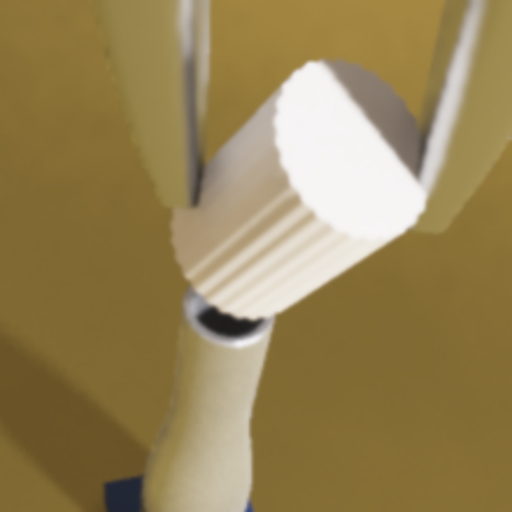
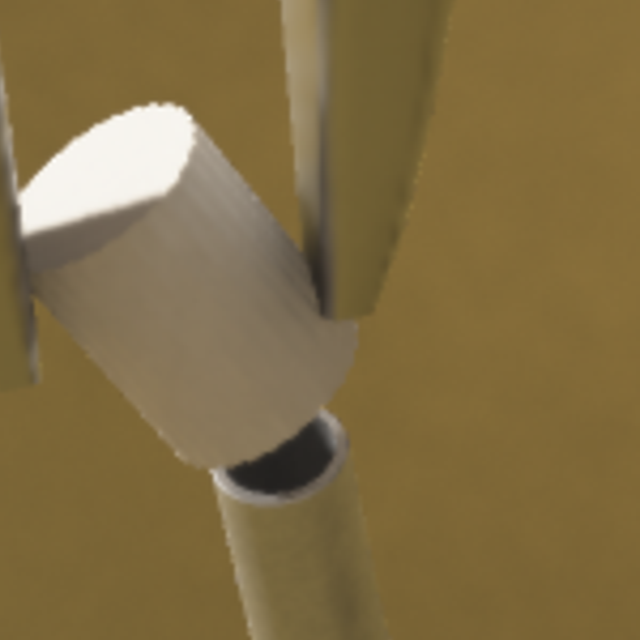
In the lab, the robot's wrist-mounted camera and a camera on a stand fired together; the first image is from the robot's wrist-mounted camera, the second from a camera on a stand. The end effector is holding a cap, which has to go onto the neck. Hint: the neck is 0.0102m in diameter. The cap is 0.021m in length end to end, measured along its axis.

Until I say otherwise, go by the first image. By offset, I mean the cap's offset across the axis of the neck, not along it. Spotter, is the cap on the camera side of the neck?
No
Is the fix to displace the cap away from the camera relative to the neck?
No
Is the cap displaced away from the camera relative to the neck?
Yes
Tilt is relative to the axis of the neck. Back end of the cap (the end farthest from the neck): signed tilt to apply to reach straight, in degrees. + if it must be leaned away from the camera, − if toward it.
11°
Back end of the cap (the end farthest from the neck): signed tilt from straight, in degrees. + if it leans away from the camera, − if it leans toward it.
-11°
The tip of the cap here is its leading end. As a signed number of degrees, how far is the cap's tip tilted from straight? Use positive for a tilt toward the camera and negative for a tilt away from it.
-11°
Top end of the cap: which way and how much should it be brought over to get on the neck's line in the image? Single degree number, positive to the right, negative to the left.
-23°
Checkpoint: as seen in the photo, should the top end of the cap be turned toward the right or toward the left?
left
